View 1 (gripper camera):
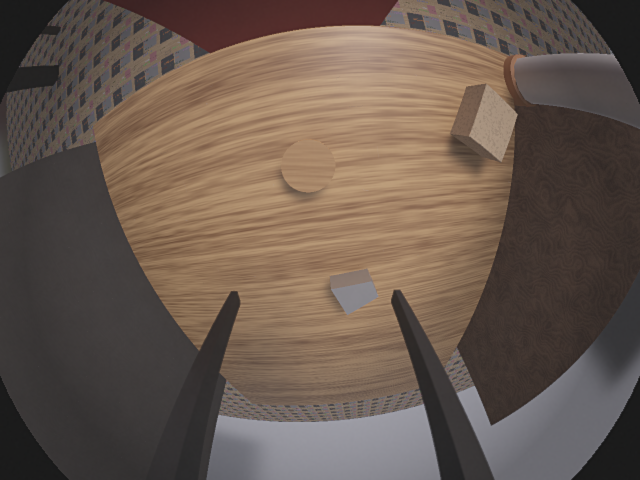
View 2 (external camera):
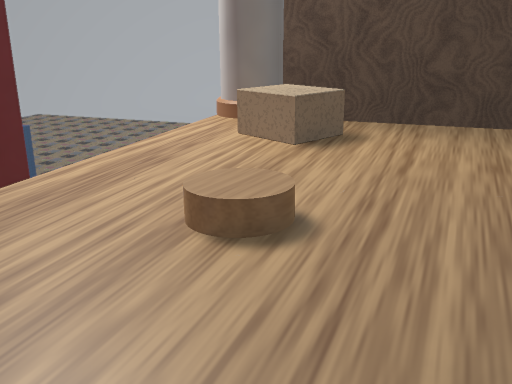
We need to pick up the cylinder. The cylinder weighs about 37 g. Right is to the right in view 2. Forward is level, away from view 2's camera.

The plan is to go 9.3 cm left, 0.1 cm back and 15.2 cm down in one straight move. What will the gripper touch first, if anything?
Nothing
